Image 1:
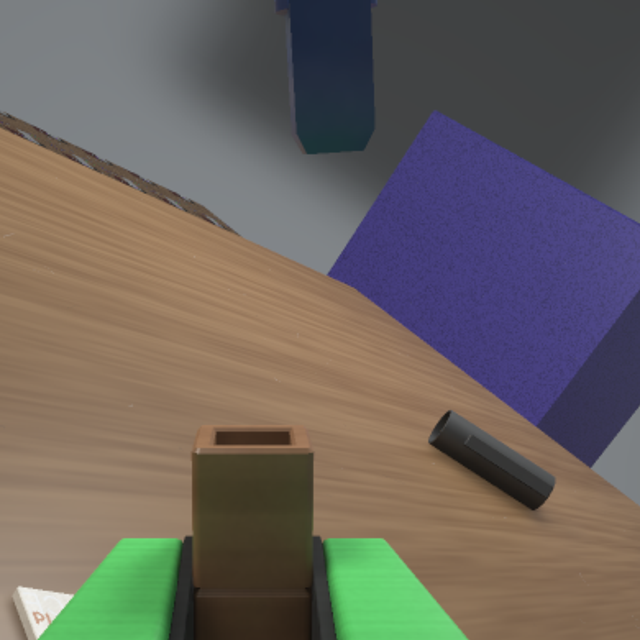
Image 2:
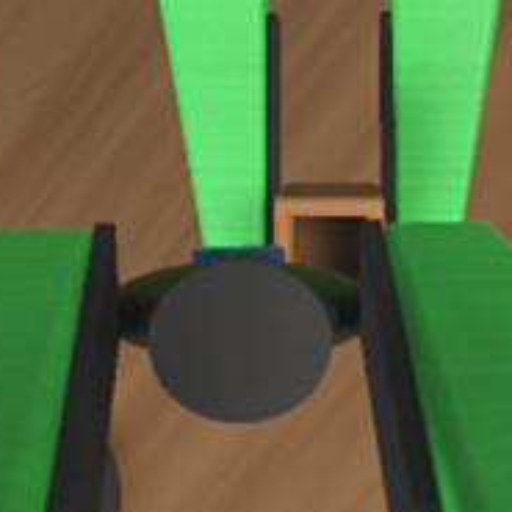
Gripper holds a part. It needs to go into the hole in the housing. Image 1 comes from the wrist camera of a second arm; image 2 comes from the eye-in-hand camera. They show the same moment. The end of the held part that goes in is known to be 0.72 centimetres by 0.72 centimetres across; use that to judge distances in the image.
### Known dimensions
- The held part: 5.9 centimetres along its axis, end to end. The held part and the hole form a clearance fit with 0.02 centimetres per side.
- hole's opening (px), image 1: (252, 435)
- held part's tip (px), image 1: (332, 152)
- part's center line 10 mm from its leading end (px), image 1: (327, 41)
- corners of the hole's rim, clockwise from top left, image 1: (216, 428), (289, 428), (292, 444), (212, 444)
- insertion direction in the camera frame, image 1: [0.00, 0.99, 0.17]
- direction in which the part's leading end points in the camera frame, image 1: [0.07, 0.97, 0.25]
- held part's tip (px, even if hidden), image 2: (238, 286)
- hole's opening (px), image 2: (329, 253)
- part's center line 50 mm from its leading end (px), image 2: (239, 328)
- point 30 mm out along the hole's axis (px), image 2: (326, 290)
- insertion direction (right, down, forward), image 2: [0.09, 0.05, 0.99]
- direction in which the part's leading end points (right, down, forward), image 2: [0.02, 0.14, 0.99]
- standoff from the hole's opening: 27.8 mm
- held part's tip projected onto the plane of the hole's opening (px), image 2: (256, 253)
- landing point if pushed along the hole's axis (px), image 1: (328, 435)

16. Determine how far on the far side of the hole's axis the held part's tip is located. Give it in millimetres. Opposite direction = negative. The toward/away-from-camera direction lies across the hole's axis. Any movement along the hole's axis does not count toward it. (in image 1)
+0.4

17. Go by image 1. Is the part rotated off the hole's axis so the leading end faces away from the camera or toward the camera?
away

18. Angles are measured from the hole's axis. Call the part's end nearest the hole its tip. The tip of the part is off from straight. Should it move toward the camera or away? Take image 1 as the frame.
toward

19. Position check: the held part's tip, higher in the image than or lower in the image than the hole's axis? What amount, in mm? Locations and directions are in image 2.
lower, 0.1 mm

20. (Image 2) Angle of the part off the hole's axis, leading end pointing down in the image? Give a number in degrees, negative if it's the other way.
+5

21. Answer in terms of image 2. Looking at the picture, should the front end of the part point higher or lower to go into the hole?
higher
